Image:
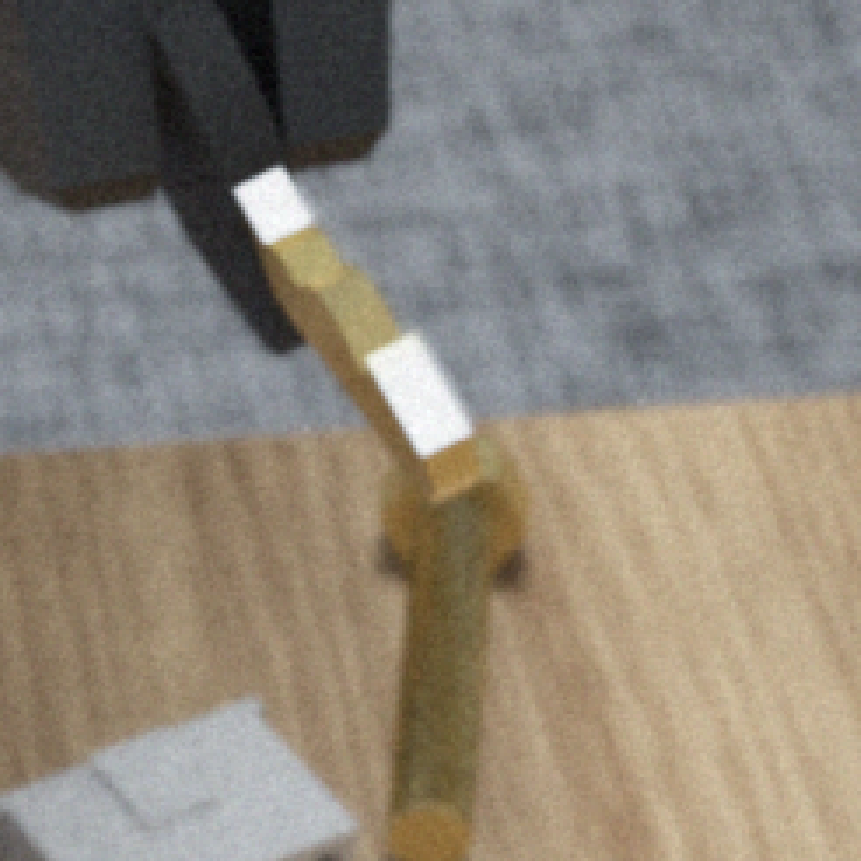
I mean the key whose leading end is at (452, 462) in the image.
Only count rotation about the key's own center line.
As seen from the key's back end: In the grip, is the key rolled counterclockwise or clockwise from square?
clockwise
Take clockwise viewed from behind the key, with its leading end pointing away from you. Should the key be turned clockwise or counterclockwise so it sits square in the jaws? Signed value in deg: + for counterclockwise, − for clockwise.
17
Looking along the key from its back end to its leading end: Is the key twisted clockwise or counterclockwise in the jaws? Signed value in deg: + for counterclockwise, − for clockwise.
-17
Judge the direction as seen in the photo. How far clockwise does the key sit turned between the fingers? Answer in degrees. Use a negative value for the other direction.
-17
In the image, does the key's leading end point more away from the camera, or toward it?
toward
